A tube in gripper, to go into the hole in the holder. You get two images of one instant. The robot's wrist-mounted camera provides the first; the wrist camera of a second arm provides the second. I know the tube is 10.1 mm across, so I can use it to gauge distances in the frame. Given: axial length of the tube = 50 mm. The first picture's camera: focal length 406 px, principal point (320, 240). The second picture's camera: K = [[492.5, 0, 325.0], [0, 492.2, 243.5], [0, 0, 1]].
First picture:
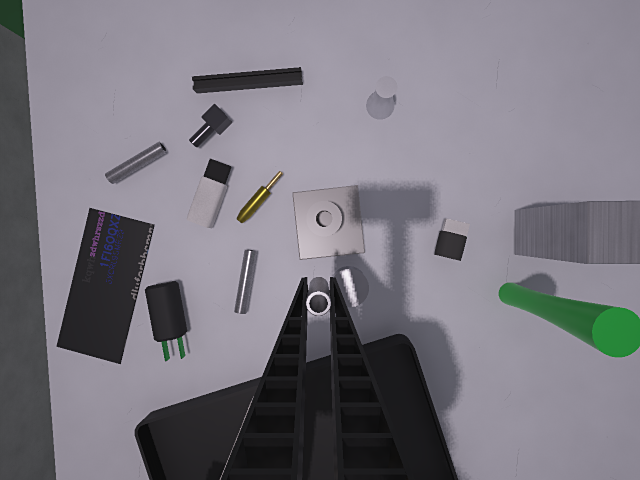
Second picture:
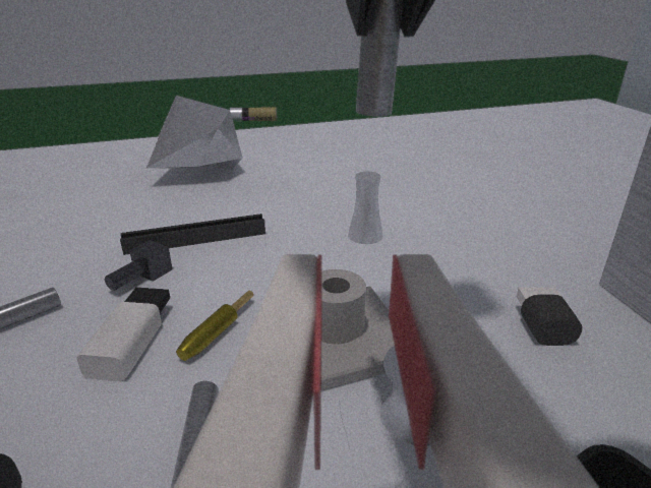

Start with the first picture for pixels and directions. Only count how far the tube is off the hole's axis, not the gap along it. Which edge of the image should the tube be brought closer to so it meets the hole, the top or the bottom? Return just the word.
top
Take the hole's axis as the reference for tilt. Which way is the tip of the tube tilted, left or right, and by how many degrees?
Left, 3 degrees
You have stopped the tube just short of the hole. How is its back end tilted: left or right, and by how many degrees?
Right, 3°
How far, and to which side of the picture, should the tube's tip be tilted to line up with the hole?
3° to the right
